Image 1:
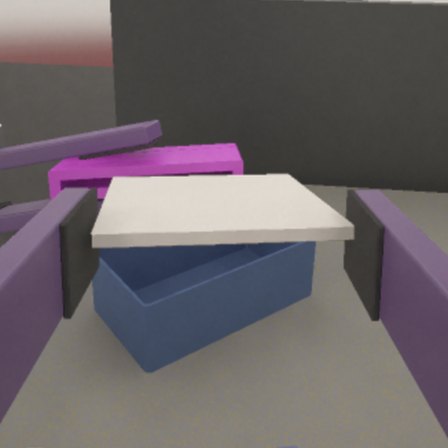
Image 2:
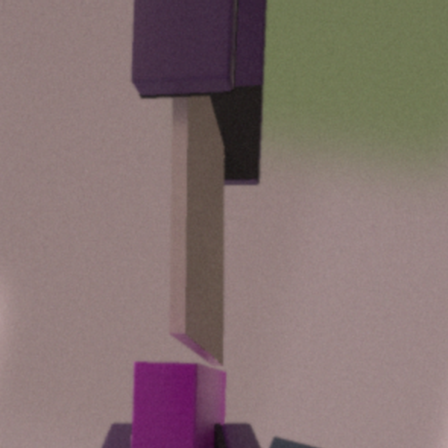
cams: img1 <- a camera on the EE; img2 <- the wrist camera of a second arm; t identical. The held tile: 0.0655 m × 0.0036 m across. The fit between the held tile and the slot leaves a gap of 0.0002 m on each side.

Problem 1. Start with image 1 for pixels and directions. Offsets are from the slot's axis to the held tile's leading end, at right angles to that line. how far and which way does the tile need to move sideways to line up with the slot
21.0 mm left

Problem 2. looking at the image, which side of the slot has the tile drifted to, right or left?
right

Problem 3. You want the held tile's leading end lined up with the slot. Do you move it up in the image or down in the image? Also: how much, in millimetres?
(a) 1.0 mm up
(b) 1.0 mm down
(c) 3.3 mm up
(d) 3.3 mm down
b

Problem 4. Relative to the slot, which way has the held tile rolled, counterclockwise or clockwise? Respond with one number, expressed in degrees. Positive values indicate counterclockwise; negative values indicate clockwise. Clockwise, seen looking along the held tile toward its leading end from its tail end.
-3

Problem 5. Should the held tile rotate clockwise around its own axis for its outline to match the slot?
No

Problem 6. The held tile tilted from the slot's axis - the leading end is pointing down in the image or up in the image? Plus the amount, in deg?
Down, 2 degrees

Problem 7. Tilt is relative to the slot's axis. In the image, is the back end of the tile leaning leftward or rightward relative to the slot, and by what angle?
Rightward, 4°

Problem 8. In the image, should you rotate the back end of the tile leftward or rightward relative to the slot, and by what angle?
Leftward, 4°
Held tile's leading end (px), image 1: [202, 180]
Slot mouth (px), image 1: [147, 180]
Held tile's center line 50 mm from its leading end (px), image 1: [216, 213]
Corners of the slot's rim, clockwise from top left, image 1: [59, 180], [233, 170], [233, 180], [60, 190]
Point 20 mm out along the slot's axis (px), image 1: [142, 193]
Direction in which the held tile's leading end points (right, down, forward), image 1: [-0.12, -0.13, 0.98]
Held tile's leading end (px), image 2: [201, 353]
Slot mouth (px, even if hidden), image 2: [190, 368]
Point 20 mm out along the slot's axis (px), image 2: [193, 284]
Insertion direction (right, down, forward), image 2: [-0.03, 1.00, -0.03]
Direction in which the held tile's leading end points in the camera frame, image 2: [-0.01, 0.99, -0.11]
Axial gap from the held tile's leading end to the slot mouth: 4.7 mm
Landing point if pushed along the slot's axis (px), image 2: [200, 370]
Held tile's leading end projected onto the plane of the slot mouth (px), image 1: [202, 177]

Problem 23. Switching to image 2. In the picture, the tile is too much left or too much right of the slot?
Too much right

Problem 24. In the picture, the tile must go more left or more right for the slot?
More left

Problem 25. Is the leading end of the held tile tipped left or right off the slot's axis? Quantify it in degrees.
Right, 1 degree

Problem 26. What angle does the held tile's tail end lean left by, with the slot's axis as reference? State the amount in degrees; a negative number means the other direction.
1
